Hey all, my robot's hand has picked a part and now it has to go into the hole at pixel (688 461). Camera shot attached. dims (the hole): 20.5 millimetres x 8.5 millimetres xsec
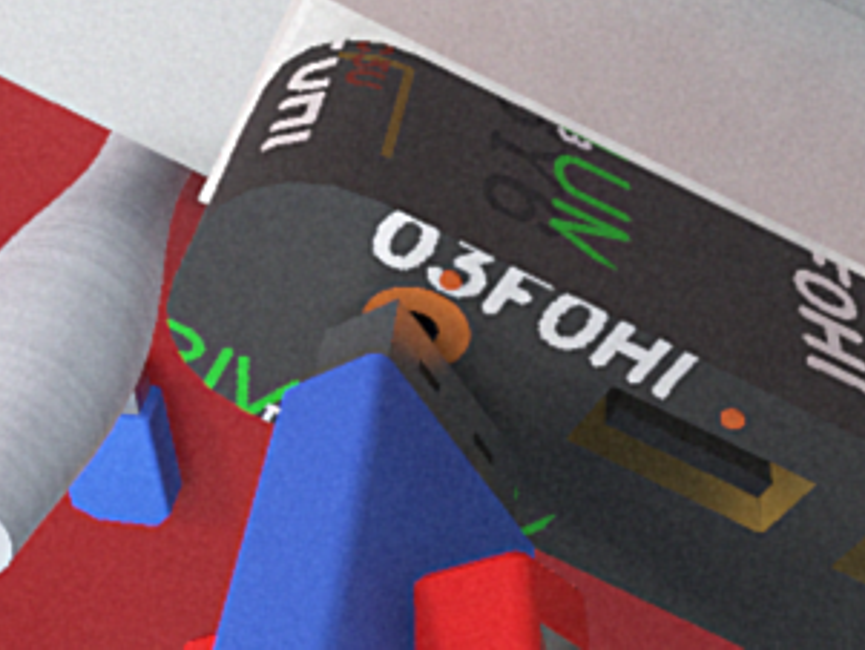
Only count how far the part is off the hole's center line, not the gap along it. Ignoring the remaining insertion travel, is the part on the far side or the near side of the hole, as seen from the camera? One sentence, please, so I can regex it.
It is on the near side.
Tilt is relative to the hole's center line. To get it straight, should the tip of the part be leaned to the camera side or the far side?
Lean it 5° to the camera side.
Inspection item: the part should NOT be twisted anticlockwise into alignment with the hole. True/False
False
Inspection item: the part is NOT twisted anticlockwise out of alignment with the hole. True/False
True
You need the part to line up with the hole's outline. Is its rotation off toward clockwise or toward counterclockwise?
It's off toward clockwise.
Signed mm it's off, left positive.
24.0 mm
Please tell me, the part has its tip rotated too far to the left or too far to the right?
Too far to the left.
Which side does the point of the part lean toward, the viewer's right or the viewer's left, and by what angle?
The viewer's left, 3°
